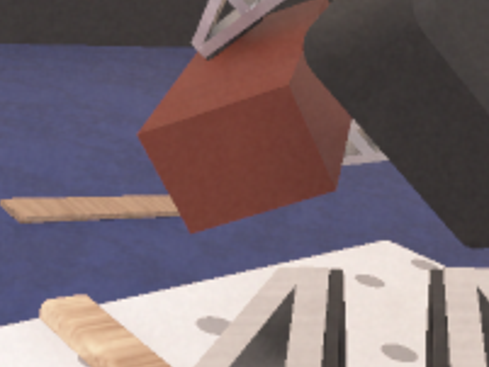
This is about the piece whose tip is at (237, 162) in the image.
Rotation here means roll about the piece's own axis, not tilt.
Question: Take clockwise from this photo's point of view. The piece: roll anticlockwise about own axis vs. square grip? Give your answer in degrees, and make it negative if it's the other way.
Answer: -17
